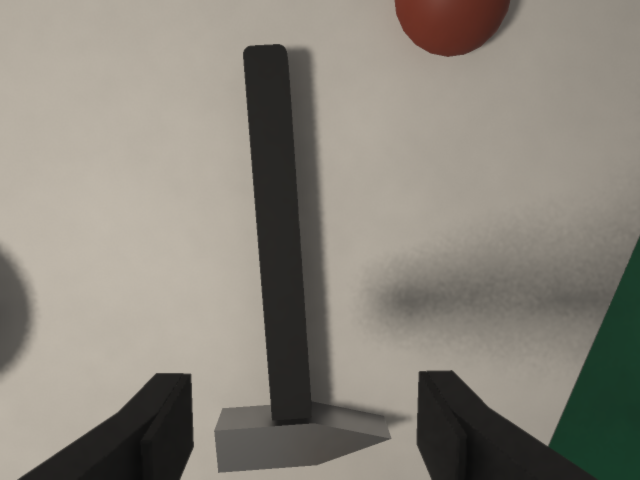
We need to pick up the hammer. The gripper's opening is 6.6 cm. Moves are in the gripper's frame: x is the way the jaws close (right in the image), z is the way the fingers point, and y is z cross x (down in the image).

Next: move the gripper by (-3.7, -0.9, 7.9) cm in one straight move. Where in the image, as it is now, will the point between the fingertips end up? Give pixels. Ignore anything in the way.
(225, 306)

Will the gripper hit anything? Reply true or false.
false

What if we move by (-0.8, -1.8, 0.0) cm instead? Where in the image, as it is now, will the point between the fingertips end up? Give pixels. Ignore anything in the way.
(278, 352)

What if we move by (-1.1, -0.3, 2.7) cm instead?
(274, 363)
